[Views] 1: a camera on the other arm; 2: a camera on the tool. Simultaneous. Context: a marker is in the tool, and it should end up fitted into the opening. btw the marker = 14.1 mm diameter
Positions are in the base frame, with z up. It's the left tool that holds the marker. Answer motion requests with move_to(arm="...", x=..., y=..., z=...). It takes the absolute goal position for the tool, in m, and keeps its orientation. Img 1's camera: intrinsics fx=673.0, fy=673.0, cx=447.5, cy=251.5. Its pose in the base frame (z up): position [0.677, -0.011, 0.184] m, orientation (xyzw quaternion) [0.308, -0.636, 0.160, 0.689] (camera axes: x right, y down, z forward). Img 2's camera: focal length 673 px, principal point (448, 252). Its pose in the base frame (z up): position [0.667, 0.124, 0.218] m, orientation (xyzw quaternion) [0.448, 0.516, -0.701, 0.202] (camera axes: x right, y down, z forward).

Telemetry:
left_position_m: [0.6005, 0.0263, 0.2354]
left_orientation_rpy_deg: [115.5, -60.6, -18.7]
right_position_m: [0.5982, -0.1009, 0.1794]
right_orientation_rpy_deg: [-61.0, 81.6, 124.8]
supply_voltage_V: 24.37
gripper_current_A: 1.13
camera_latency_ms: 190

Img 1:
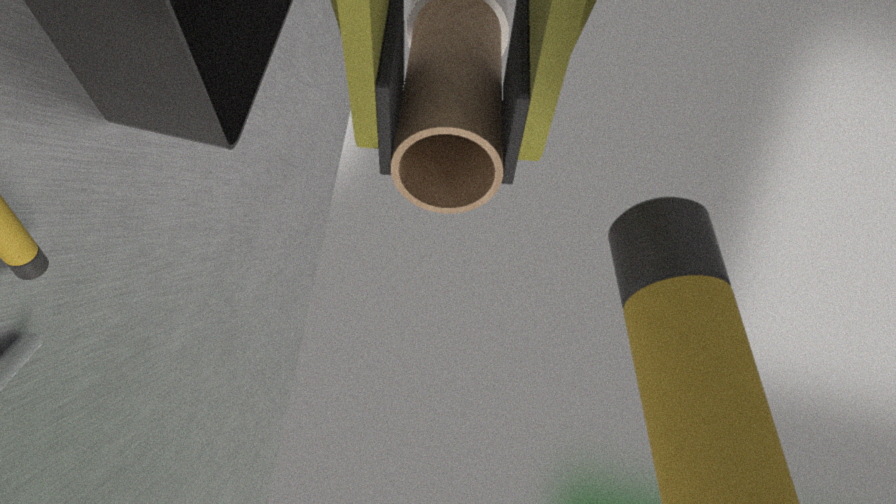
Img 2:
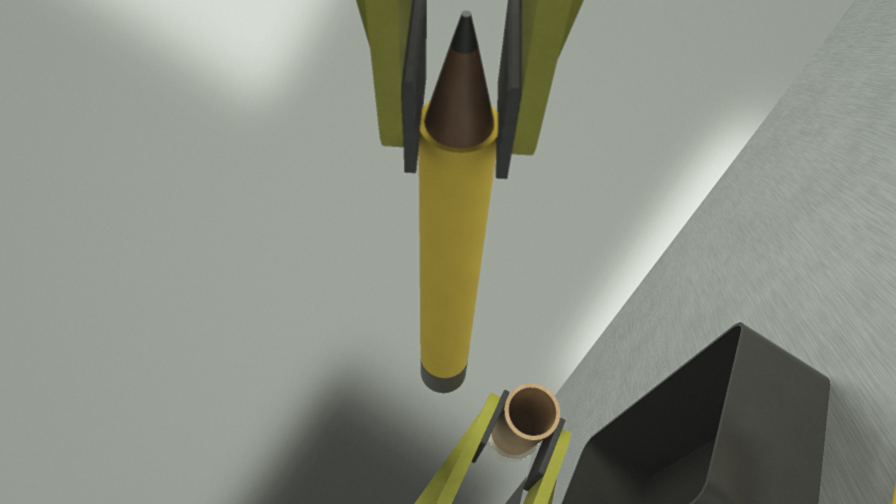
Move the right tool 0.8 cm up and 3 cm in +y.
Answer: move_to(arm="right", x=0.5982, y=-0.0709, z=0.1874)
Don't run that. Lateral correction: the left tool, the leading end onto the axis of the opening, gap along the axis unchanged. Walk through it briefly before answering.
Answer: Now at [0.6005, 0.0263, 0.2354]
Move by [-0.0074, 0.0040, -0.0297]
x: 0.6005 - 0.0074 = 0.5931
y: 0.0263 + 0.0040 = 0.0303
z: 0.2354 - 0.0297 = 0.2057
=> move_to(arm="left", x=0.5931, y=0.0303, z=0.2057)
